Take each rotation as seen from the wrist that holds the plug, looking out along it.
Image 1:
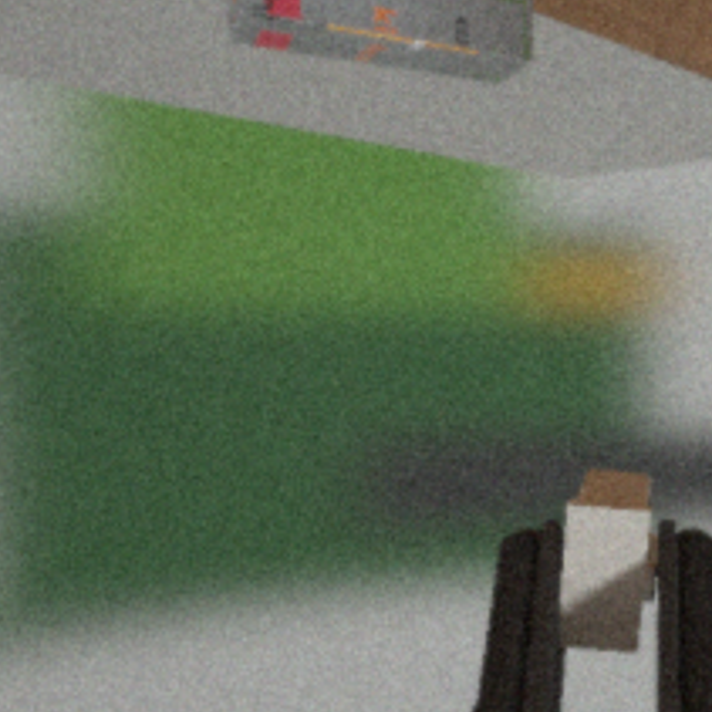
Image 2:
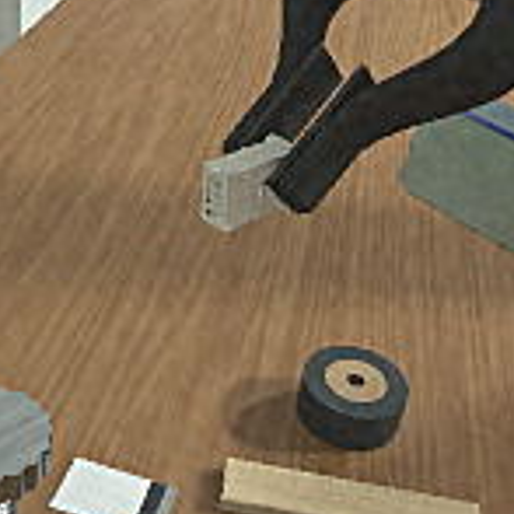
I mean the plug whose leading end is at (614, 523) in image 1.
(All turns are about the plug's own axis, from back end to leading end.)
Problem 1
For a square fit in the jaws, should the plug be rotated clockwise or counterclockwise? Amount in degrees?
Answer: 5° counterclockwise
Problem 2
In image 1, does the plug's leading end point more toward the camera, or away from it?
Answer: away
